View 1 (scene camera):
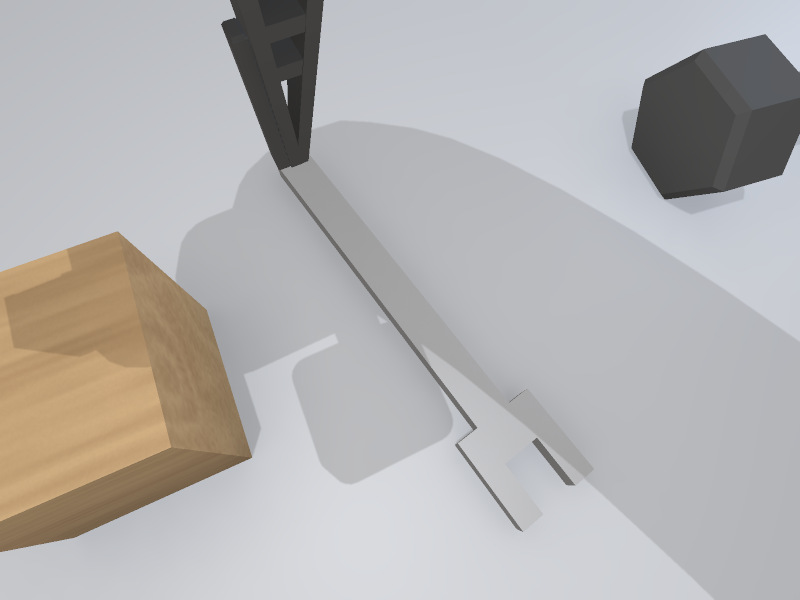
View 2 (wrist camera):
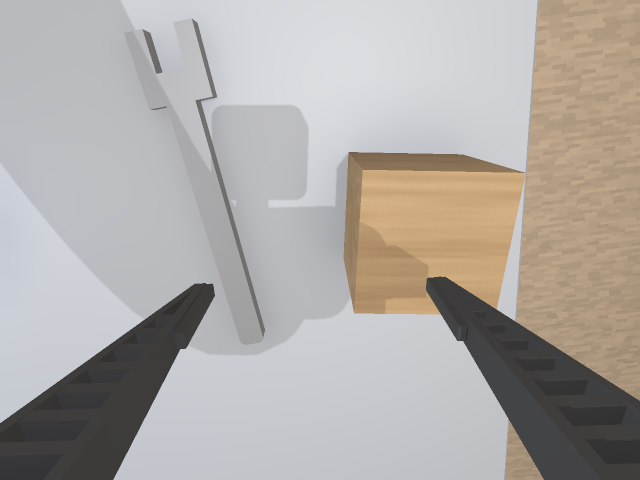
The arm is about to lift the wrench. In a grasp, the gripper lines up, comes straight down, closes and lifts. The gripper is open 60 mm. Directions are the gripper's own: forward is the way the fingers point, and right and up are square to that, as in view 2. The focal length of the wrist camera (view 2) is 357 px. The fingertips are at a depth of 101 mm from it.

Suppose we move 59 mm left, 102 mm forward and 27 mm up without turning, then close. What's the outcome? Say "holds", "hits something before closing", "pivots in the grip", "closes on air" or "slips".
holds
